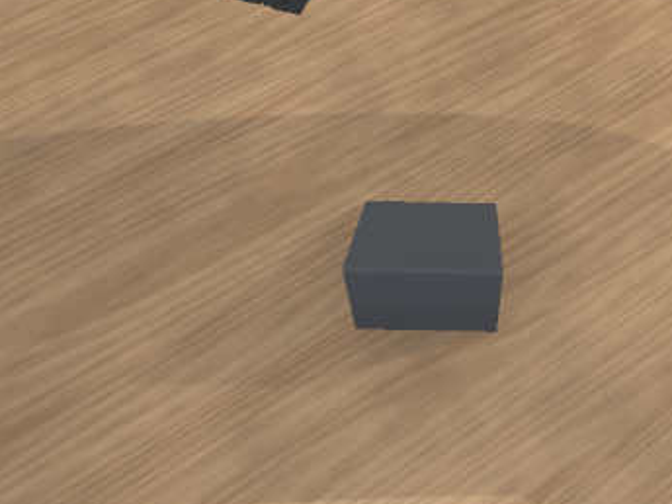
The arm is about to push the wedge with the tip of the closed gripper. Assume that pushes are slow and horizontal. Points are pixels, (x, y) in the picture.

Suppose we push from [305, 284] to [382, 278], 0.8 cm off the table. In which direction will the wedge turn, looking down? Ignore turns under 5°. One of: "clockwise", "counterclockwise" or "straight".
straight
